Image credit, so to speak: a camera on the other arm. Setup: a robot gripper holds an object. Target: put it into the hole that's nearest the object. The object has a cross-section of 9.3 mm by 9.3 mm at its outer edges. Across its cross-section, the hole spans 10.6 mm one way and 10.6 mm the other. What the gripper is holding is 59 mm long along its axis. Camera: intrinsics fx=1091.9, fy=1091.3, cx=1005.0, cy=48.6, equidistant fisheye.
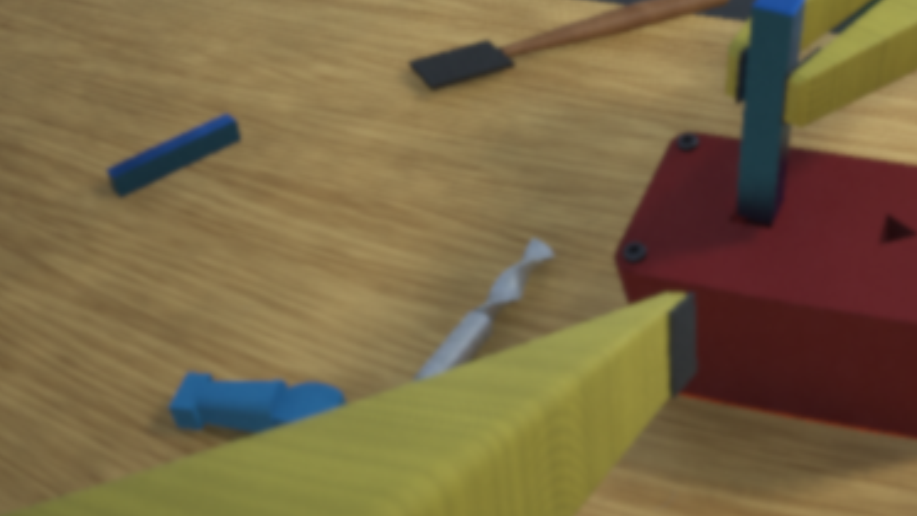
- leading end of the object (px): (759,210)
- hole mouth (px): (756,209)
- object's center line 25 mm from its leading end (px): (766,127)
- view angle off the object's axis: 50 degrees
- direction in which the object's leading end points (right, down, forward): [-0.20, 0.84, 0.50]
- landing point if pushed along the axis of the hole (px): (761,218)
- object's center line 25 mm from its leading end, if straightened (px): (749,135)
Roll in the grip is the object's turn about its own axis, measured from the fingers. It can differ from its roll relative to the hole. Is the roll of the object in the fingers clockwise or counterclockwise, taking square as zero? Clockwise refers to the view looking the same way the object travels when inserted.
counterclockwise
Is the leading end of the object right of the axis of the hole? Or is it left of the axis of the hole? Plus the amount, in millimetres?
0.8 mm right
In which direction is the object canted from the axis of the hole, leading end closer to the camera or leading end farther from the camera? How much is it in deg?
6 degrees closer
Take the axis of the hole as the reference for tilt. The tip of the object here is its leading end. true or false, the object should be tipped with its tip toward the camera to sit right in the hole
false
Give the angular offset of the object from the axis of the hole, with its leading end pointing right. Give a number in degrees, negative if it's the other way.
-10
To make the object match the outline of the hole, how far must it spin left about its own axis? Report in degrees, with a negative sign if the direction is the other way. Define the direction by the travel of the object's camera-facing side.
-1
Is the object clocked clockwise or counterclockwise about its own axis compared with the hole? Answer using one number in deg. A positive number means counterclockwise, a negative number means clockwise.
-1
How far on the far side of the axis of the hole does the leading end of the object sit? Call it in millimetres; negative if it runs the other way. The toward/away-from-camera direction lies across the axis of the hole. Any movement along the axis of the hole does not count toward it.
-3.5
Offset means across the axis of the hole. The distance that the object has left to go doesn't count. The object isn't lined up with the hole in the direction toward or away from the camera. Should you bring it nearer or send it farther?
Farther
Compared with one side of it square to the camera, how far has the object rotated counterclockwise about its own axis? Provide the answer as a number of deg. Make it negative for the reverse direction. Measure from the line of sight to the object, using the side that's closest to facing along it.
-15
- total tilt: 12 degrees
